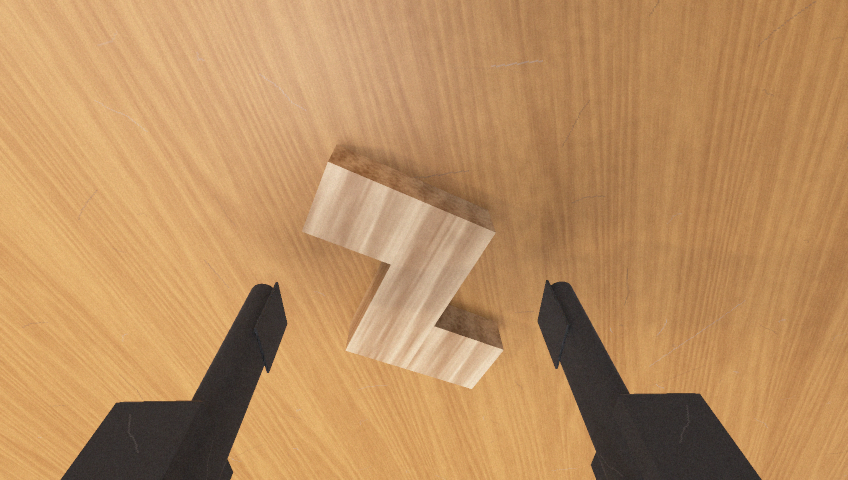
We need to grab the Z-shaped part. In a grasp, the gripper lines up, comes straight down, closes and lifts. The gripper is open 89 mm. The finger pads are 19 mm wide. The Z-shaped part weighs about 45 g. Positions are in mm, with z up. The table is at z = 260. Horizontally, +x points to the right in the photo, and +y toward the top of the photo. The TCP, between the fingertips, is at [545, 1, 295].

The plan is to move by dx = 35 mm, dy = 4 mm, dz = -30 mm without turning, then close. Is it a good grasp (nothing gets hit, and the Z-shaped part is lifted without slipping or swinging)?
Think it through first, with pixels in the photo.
Open fingertips: [390, 244] and [608, 243]
Their height above the table: 5 mm
Way in: a finger hits the Z-shaped part at [388, 262].
Answer: No.
